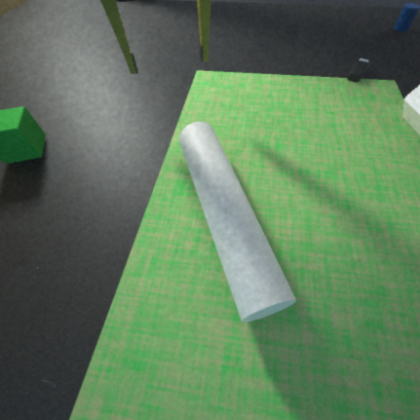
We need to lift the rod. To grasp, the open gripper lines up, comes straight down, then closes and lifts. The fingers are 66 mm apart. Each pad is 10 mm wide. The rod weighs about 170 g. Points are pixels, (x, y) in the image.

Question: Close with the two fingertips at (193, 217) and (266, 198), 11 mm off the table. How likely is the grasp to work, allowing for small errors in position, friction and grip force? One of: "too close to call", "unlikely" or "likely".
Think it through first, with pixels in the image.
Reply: Way in: clear.
The fingers overlap it by 26 mm from their tips.
Width at the pads: 36 mm
Once gripped, the pads press on it head-on.
Weight: about 170 g
Center of mass: (224, 204), 0 mm horizontally from the middle of where it's gripped
The pads can hold that.
Answer: likely
